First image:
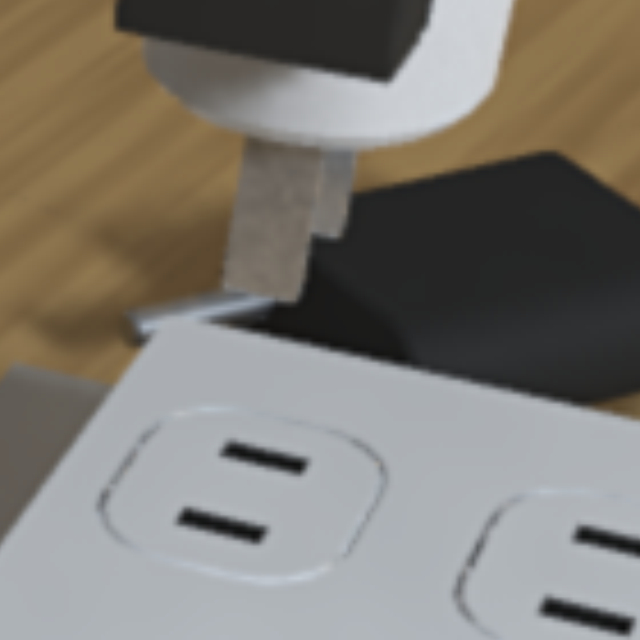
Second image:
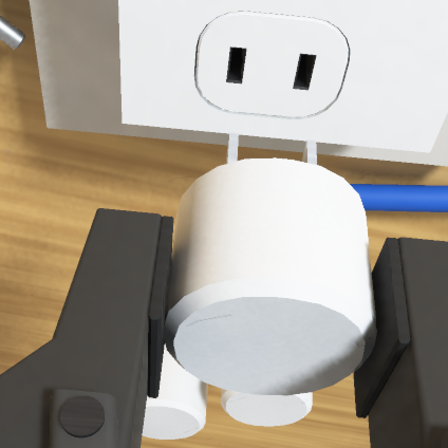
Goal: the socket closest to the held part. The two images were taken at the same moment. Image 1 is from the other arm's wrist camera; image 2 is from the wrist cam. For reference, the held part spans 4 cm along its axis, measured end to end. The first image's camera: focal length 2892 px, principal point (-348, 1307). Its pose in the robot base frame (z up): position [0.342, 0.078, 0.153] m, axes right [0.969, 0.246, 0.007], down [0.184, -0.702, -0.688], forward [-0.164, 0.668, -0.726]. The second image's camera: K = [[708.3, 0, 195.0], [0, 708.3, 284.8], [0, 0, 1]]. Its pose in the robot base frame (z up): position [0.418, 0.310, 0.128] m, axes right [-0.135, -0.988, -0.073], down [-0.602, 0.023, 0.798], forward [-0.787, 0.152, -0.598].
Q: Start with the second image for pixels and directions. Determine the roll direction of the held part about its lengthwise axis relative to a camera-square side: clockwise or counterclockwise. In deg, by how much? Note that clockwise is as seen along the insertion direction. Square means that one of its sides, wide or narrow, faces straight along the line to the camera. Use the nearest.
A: Clockwise, 8°

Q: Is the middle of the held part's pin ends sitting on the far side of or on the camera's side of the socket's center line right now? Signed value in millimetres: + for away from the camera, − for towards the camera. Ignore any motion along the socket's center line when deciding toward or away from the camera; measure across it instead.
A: 0

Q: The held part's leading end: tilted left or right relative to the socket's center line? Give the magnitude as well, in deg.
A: 0°
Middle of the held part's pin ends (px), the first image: (282, 261)
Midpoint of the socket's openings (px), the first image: (243, 491)
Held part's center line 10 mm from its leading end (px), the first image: (303, 144)
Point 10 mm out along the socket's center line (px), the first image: (261, 388)
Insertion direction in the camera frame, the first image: [-0.01, 0.69, 0.73]
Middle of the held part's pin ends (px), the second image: (270, 149)
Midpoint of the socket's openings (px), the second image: (270, 69)
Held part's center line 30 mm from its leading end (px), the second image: (268, 293)
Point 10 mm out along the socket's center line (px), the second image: (269, 103)
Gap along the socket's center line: 22 mm
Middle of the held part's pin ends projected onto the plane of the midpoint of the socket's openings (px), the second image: (271, 69)
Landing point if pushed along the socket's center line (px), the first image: (242, 492)
